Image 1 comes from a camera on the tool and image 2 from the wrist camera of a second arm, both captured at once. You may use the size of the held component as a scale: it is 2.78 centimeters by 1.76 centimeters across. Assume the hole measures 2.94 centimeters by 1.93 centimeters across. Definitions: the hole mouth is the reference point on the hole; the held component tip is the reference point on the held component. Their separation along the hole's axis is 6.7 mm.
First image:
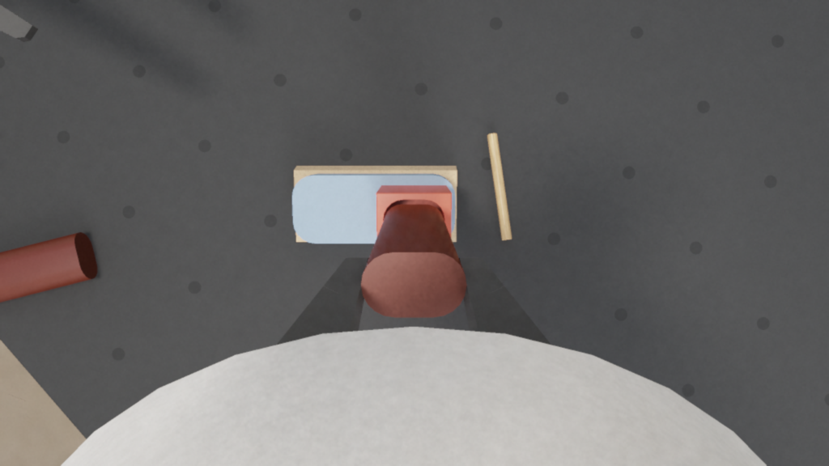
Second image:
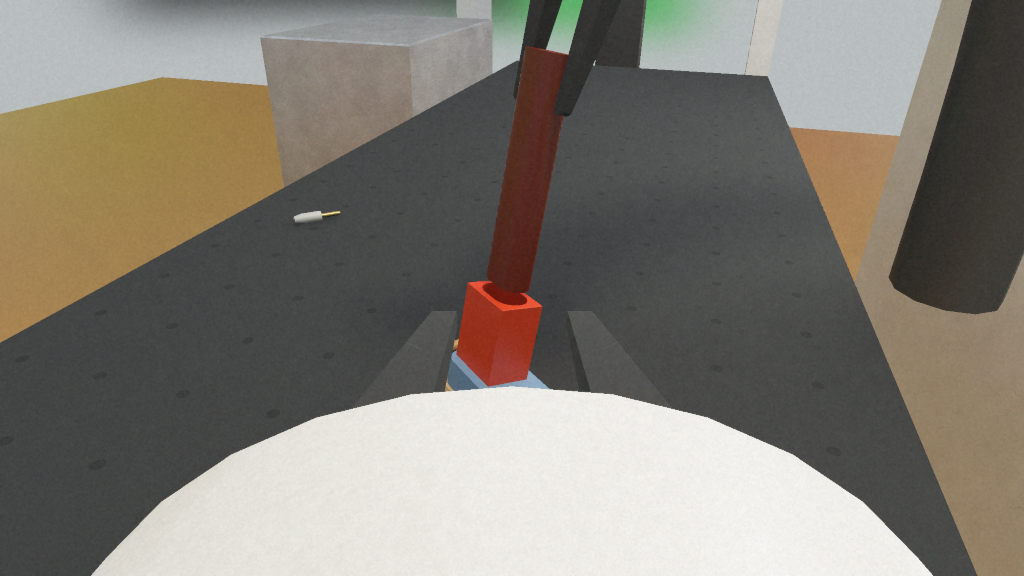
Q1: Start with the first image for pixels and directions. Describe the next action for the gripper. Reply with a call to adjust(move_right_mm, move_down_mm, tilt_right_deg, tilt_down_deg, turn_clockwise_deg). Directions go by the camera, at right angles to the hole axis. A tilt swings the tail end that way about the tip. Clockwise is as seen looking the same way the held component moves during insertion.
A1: adjust(0.0, -0.6, 0, 0, 0)
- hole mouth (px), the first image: (413, 219)
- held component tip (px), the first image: (413, 222)
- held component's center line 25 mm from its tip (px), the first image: (413, 231)
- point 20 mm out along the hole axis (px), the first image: (413, 226)
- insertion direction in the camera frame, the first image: [0.00, -0.17, 0.99]
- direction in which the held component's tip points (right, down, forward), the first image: [0.00, -0.16, 0.99]
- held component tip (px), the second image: (507, 282)
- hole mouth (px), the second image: (504, 293)
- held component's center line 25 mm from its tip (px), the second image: (515, 238)
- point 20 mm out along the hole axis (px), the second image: (511, 259)
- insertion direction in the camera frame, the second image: [-0.18, 0.91, 0.37]
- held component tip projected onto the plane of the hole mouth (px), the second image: (505, 293)
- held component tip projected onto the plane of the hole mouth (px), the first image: (413, 220)
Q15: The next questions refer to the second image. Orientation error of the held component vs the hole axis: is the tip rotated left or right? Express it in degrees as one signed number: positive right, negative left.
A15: 0
